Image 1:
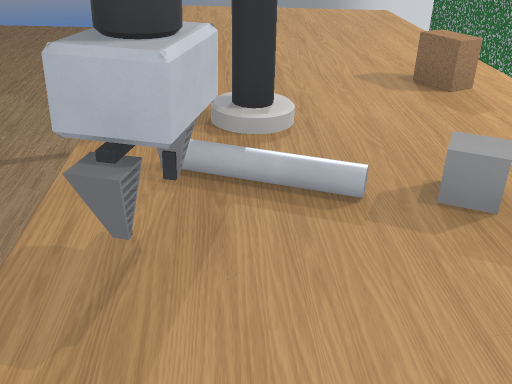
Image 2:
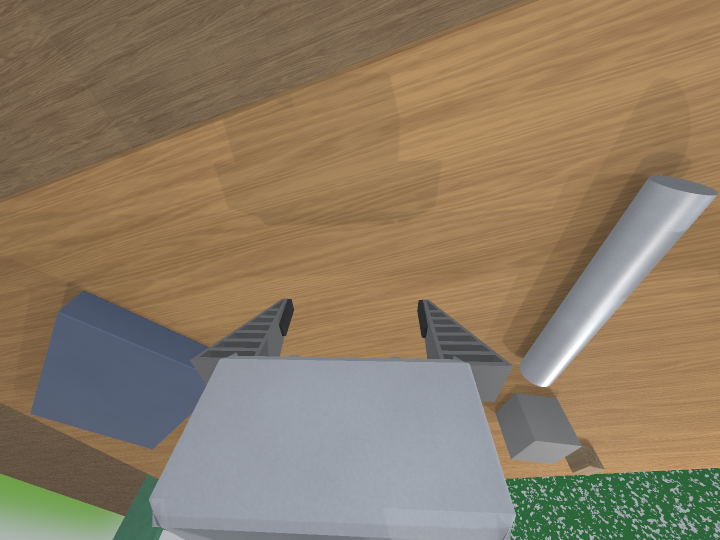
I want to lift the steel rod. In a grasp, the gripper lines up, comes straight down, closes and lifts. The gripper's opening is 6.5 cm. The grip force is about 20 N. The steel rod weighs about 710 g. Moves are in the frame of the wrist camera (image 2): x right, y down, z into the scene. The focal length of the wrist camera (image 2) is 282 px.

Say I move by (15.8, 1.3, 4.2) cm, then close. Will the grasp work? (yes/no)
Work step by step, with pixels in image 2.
Open fingertips: (541, 316) and (642, 317)
Their height above the table: 2.1 cm
Way in: clear.
The fingers overlap it by 0.5 cm from their tips.
They meet a corner or a slope.
That's too steep for friction to hold.
Answer: no

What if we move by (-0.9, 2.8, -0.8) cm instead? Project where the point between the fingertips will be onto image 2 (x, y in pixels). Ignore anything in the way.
(336, 363)

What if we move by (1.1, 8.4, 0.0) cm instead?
(376, 466)
